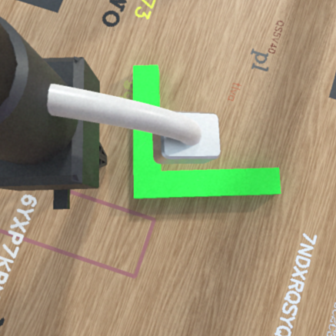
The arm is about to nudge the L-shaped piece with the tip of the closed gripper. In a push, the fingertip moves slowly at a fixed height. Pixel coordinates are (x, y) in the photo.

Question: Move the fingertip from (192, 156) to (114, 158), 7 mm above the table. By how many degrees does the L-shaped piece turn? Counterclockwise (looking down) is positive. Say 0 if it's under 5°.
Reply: 0
